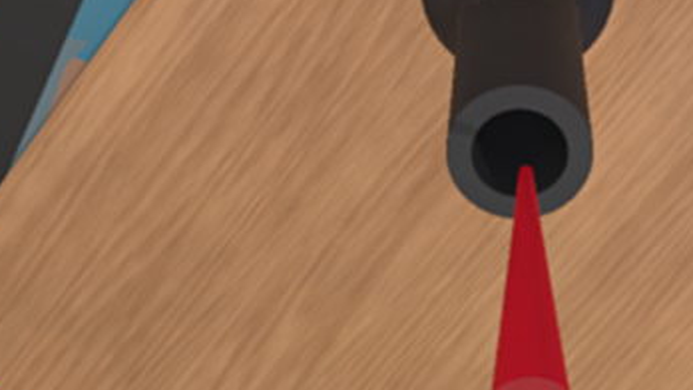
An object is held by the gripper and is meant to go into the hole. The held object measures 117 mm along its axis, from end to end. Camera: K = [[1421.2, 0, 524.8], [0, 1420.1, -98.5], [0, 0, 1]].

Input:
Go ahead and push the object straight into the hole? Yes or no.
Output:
Yes. It's lined up and straight, so slide it straight in.
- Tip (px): (525, 171)
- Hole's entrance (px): (519, 153)
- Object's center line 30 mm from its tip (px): (528, 319)
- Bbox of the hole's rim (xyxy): [470, 108, 568, 197]
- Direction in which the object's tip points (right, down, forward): [-0.01, -0.29, 0.96]
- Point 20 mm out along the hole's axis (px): (520, 239)
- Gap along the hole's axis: 6.4 mm
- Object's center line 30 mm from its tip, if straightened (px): (528, 319)
